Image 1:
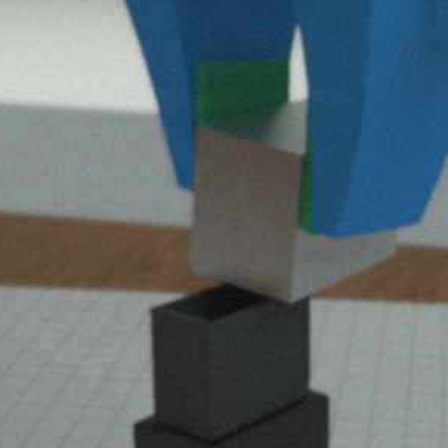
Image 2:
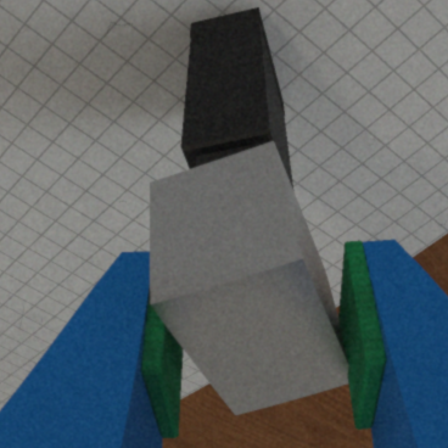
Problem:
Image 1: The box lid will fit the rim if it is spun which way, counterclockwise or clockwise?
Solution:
clockwise

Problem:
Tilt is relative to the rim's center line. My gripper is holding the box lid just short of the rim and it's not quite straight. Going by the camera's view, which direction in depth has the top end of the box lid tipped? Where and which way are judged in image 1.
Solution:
Toward the camera

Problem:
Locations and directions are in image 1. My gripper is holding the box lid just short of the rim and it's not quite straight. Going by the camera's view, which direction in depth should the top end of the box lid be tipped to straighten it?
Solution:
Away from the camera

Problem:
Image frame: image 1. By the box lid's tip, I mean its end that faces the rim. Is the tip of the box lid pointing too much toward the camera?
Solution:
No

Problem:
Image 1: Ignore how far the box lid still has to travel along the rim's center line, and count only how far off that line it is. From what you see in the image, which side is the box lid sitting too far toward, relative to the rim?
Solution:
The right

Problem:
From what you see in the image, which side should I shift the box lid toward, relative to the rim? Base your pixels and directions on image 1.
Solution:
The left

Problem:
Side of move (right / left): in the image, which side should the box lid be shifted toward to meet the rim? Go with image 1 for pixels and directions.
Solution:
Left

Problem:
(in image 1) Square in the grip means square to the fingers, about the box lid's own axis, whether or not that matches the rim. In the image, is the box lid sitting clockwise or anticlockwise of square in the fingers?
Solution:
anticlockwise

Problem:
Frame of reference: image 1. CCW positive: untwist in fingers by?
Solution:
-16°

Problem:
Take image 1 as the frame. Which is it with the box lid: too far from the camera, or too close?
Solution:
Too far from the camera, 7.3 mm.

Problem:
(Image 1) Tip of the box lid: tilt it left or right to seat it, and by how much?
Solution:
Right by 4°
